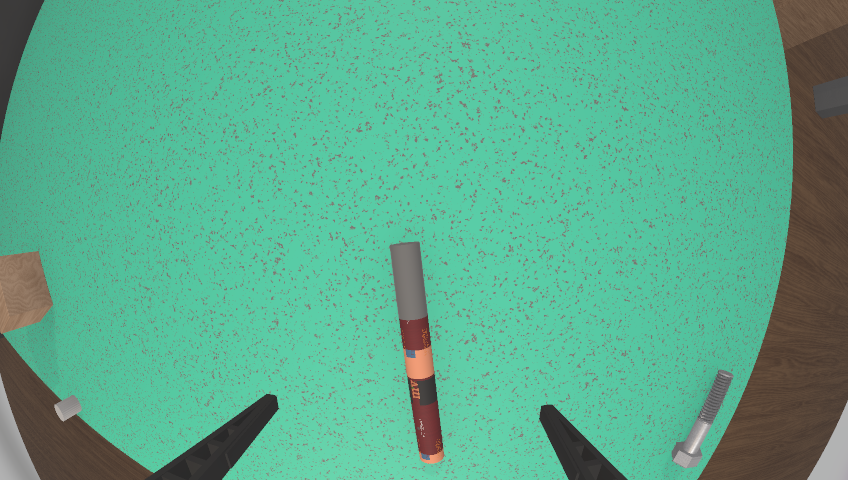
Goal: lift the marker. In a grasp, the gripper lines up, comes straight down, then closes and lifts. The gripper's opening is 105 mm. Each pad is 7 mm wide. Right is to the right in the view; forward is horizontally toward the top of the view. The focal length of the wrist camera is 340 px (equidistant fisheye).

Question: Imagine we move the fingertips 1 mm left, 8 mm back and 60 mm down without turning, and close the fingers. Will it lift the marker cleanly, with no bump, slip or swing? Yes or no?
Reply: No

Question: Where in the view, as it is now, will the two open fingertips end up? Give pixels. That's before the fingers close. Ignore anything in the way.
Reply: (321, 361) and (506, 367)
